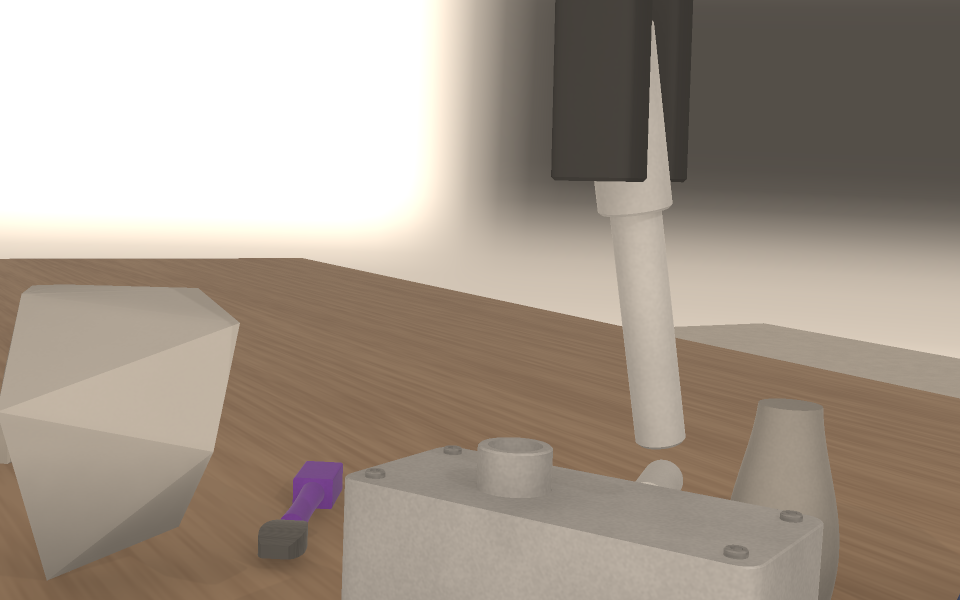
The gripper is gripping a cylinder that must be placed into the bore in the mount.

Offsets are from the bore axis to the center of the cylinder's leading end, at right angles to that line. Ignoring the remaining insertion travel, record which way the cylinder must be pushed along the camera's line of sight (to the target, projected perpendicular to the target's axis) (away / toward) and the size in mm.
Away, 5.6 mm
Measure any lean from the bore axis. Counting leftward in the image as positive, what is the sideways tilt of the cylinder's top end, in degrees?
9.5°
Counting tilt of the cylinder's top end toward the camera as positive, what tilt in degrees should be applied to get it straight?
-7.3°
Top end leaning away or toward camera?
toward
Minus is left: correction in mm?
-27.8 mm
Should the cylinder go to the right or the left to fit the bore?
It should go to the left.
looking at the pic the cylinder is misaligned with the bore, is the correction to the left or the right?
to the left
